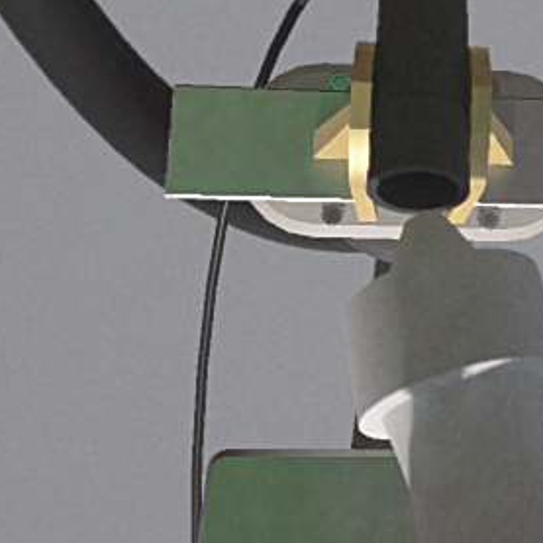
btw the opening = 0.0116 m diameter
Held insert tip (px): (424, 222)
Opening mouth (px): (418, 191)
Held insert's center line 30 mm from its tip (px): (482, 474)
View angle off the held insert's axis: 65°
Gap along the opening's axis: 7.6 mm
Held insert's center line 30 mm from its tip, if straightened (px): (418, 482)
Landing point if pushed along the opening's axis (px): (425, 169)
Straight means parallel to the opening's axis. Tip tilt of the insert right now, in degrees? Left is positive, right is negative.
+13°
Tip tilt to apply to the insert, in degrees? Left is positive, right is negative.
-13°
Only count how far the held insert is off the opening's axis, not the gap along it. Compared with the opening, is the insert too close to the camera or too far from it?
Too close
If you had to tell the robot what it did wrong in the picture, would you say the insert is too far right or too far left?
I'd say it's too far right.
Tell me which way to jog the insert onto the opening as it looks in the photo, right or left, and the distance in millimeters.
Left, 0.9 millimeters
